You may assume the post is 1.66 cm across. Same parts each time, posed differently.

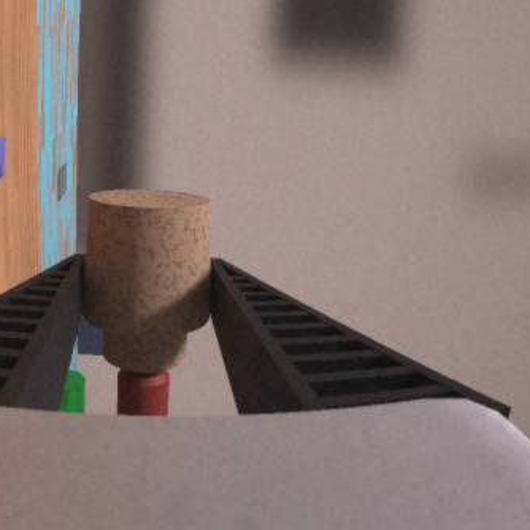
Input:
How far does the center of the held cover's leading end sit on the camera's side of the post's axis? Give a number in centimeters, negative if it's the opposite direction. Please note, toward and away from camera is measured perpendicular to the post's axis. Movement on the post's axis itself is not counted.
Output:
0.0
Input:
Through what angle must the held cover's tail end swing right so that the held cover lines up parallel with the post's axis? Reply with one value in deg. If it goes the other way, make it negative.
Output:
0.0
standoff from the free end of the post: 0.5 cm

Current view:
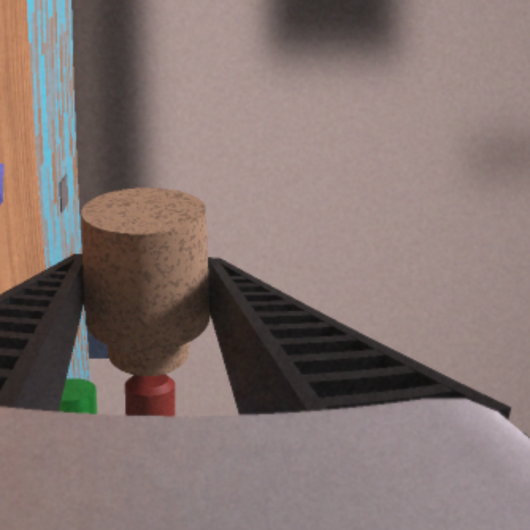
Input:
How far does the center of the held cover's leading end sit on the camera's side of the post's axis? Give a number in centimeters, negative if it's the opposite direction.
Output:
0.0
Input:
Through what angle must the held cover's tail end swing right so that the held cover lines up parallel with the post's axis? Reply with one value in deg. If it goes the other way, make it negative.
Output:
0.5
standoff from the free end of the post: 1.0 cm

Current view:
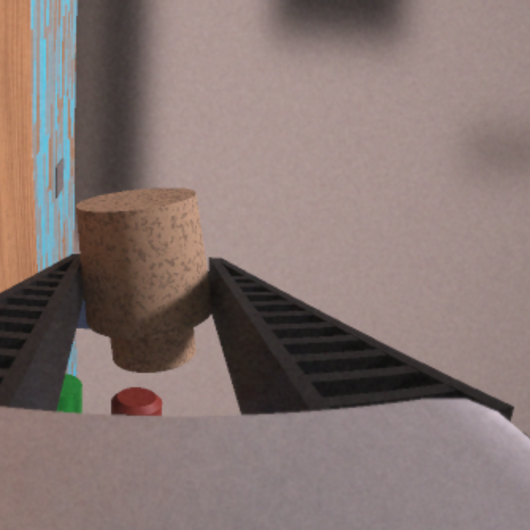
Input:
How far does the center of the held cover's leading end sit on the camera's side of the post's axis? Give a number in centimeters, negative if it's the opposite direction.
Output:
-0.1
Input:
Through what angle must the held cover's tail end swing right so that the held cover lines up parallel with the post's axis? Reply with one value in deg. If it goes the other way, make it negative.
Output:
8.3
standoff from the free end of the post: 1.5 cm

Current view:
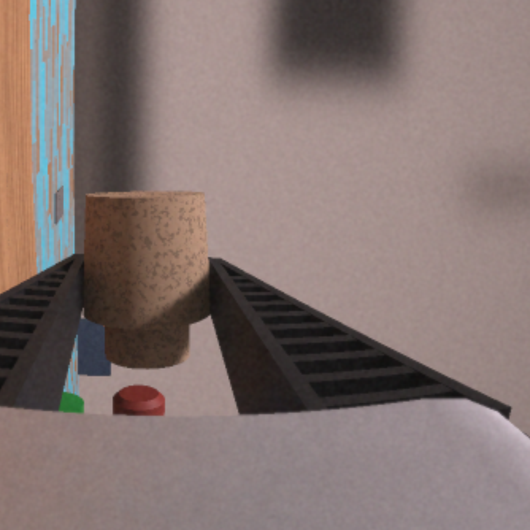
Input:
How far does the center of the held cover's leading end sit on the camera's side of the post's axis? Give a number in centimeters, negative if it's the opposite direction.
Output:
0.0
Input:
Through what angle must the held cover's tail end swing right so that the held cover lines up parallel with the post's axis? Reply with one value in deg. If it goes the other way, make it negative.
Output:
1.7
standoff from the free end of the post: 1.3 cm
